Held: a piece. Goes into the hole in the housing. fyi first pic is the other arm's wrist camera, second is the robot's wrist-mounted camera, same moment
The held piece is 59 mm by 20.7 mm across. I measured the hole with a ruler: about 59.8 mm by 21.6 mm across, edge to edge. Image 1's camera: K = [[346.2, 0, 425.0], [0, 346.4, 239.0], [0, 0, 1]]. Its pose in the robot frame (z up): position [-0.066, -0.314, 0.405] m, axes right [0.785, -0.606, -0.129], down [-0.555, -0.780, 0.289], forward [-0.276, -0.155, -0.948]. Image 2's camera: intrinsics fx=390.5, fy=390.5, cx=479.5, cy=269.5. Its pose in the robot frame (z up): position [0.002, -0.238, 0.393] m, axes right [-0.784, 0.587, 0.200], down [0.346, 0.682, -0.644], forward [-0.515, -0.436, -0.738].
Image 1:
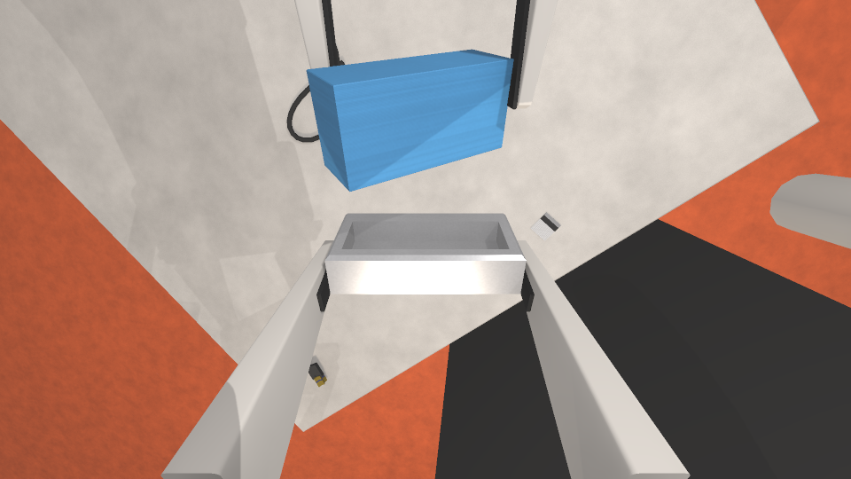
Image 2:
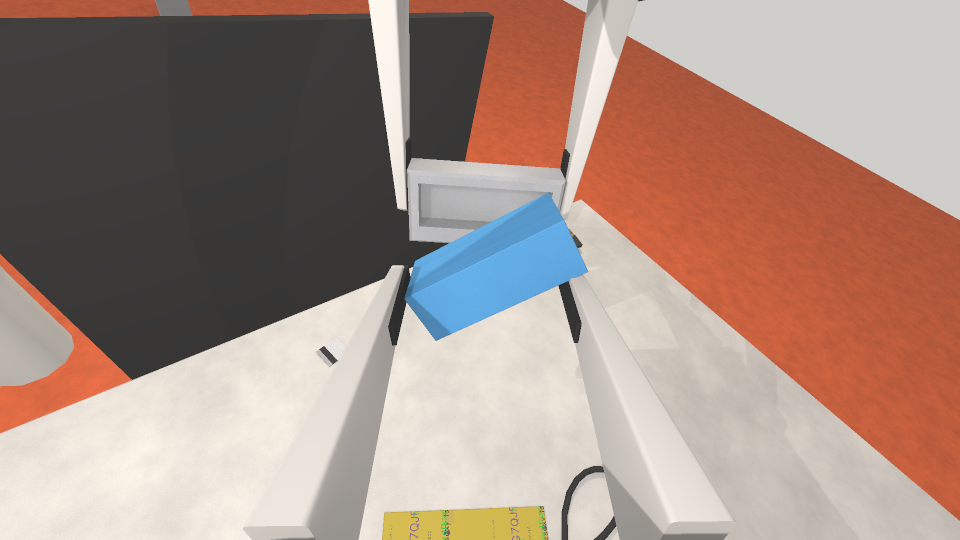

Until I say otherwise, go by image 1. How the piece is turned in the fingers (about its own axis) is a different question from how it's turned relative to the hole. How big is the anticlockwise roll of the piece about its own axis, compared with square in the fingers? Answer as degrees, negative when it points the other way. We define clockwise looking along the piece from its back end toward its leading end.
27

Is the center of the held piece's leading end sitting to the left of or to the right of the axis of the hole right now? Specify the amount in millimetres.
Left, 2.8 mm

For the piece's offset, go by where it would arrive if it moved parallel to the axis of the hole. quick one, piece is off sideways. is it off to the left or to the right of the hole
to the left

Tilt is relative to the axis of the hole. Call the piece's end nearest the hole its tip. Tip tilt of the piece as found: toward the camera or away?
As found, the tip is tilted 8° away from the camera.

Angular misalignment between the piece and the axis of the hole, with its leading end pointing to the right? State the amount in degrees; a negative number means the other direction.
0

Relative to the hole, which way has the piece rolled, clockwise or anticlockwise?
Anticlockwise

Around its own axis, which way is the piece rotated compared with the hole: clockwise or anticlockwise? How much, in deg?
Anticlockwise, 33 deg

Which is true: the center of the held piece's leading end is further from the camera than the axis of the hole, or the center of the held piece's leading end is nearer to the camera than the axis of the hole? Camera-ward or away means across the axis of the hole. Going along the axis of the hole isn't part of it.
Further

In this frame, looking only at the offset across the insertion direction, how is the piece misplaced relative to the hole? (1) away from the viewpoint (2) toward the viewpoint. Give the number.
1

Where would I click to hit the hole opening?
[425, 234]

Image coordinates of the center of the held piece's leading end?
[417, 156]

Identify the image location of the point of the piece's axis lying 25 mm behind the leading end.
[416, 78]

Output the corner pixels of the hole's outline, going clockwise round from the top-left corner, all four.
[352, 221], [498, 221], [509, 249], [341, 249]

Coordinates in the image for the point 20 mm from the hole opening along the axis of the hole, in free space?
[425, 185]

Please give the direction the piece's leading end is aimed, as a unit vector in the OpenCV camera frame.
[0.00, 0.79, 0.61]

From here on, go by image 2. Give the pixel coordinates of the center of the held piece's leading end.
[491, 249]

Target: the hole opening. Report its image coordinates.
[484, 209]

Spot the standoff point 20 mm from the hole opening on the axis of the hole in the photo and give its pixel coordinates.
[484, 231]

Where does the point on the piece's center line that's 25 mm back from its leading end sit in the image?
[494, 279]

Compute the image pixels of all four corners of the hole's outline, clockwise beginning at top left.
[418, 183], [553, 192], [544, 234], [419, 226]

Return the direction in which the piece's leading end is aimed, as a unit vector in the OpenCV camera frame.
[-0.01, -0.47, 0.88]

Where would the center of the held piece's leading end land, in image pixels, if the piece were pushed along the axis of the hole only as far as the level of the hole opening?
[489, 214]

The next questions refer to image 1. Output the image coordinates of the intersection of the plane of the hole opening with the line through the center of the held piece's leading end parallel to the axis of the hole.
[418, 231]
